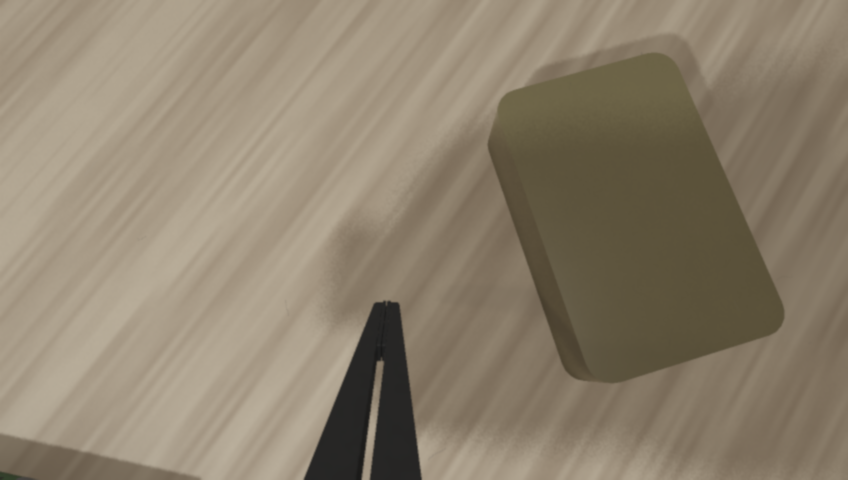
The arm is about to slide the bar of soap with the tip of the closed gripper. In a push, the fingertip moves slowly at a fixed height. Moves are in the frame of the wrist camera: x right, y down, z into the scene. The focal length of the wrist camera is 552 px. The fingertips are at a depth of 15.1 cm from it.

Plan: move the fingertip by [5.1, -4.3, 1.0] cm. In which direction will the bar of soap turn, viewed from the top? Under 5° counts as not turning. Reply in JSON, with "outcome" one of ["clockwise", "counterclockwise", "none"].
{"outcome": "clockwise"}
